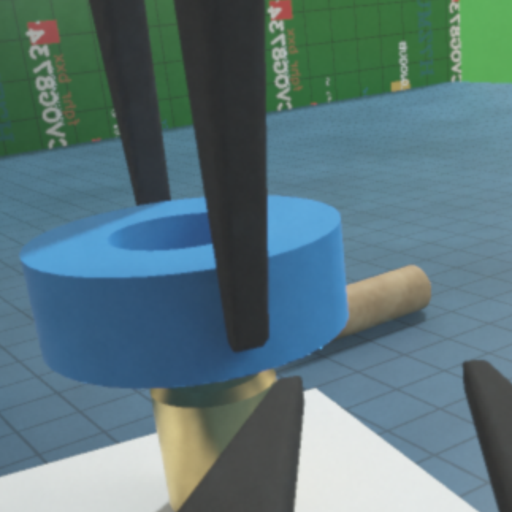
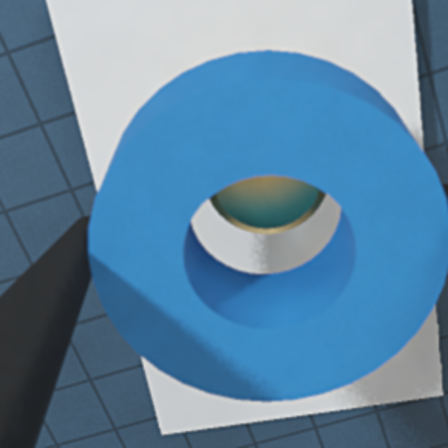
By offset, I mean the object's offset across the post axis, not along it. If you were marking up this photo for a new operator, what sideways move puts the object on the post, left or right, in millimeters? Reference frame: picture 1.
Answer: Right, 1 mm
